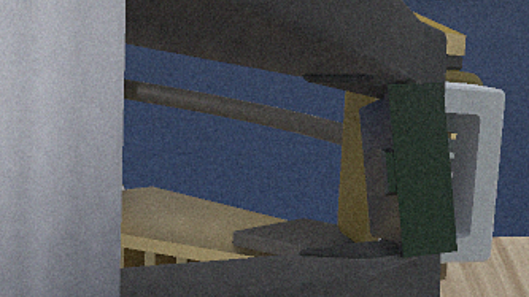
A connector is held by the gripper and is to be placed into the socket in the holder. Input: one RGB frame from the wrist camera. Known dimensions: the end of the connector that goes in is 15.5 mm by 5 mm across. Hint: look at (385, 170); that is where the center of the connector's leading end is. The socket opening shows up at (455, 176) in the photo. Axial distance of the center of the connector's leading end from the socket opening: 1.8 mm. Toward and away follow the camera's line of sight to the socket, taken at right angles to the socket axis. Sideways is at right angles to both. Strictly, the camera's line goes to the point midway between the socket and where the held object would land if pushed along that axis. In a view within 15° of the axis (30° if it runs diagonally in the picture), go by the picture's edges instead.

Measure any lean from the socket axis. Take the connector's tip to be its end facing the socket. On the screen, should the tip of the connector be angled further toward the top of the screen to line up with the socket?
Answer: Yes
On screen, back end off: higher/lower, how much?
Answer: Higher, 5.4°
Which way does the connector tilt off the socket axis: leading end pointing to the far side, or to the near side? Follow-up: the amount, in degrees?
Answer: far side, 11.8°
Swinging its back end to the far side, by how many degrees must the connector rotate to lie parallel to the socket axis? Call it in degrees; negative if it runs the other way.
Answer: 11.8
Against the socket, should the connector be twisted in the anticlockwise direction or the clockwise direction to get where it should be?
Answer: clockwise
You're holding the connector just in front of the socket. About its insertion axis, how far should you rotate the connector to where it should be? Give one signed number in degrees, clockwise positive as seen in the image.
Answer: +6.7°
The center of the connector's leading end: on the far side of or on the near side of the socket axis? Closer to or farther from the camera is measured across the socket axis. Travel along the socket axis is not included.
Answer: near side
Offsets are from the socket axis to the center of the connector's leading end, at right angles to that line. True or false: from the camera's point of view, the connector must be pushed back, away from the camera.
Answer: True
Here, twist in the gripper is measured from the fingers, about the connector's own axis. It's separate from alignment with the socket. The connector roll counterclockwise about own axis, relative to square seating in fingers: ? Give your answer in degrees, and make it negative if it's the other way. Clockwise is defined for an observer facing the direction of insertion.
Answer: 6.7
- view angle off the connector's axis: 10.6°
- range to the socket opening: 11.2 cm
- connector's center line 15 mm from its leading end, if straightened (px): (433, 193)
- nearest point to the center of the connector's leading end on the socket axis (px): (460, 178)
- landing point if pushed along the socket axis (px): (380, 168)
